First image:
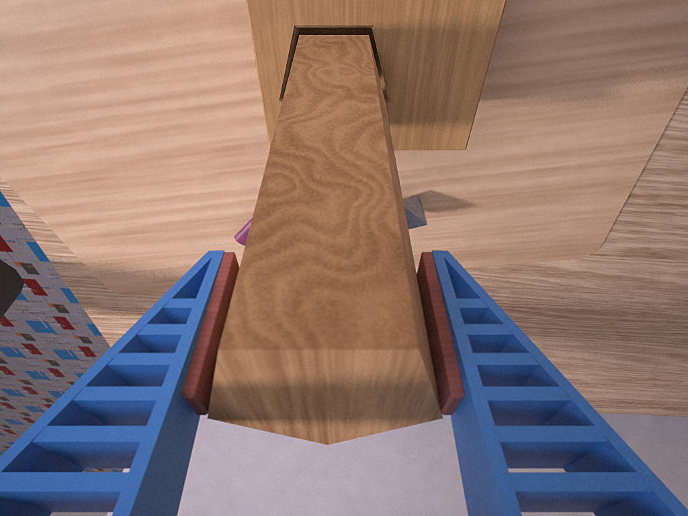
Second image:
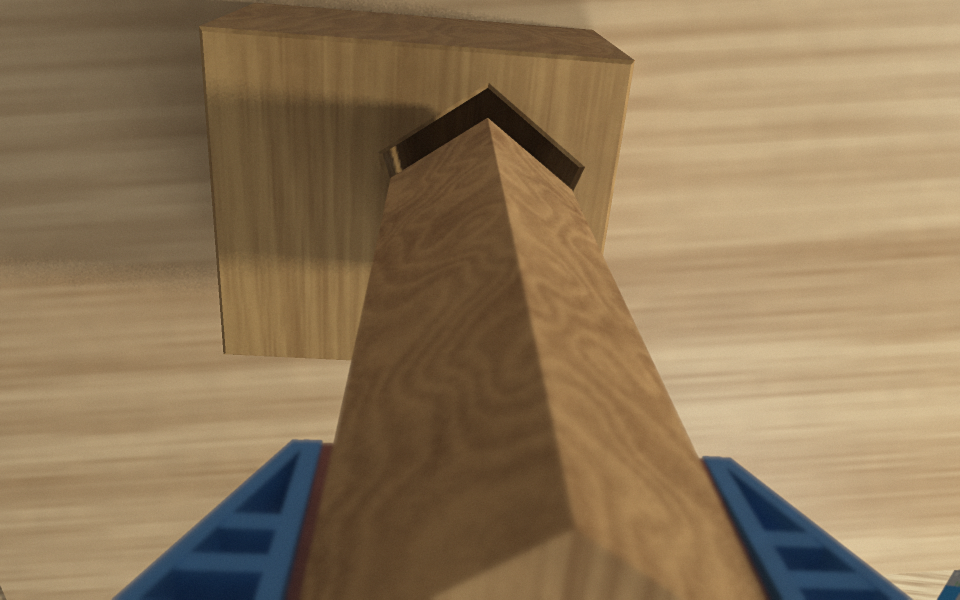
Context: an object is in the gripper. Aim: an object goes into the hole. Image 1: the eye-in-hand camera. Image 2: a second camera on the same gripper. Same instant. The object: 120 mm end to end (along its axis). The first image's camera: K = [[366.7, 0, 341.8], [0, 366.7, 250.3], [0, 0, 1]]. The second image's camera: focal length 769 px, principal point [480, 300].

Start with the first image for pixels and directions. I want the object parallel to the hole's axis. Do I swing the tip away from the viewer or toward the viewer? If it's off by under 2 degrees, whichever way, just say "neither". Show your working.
If it were straight, the object would be seen about 22° from end-on
It's seen about 22° from end-on
Its back end leans 22 - 22 = 0°
Final answer: neither

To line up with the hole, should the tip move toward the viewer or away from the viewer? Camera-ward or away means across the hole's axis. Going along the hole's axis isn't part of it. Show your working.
The first image: tip at [334, 83], hole at [335, 81]
The second image: tip at [479, 211], hole at [479, 192]
Let g be the gap along the axis, d the offset away from the first image's camera, and s the offset to the right in the first image
s ≈ 0.0 mm
In the first image it looks 0.8 mm out along the axis: 0.37 g + 0.93 d = 0.8
In the second image it looks 4.1 mm out along the axis: 0.31 g - 0.92 d - 0.23 s = 4.1
Solving: g = 7.2 mm, d = -2.0 mm
Final answer: Away
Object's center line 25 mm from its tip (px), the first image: [333, 114]
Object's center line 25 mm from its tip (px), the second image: [484, 256]
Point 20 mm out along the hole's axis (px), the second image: [483, 223]
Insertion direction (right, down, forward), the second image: [-0.04, -0.44, 0.90]
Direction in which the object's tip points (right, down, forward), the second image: [-0.04, -0.44, 0.90]
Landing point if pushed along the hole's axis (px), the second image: [478, 200]
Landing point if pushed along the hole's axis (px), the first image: [335, 76]

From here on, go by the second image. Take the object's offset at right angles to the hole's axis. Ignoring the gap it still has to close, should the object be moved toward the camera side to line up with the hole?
Yes

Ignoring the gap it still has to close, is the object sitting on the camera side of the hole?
No

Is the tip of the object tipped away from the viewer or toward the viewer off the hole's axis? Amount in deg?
0 degrees
